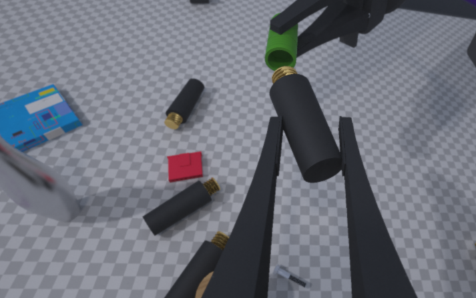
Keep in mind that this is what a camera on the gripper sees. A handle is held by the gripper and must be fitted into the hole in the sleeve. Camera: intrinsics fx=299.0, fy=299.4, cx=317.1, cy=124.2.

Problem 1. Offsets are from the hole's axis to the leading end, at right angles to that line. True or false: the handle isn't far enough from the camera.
True
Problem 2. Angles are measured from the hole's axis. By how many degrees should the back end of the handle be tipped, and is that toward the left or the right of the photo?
19°, toward the left.
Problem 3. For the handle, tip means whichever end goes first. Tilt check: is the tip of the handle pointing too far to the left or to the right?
left
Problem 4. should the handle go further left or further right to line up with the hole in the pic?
further left
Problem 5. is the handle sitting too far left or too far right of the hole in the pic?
too far right
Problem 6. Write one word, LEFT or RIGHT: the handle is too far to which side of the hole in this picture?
RIGHT
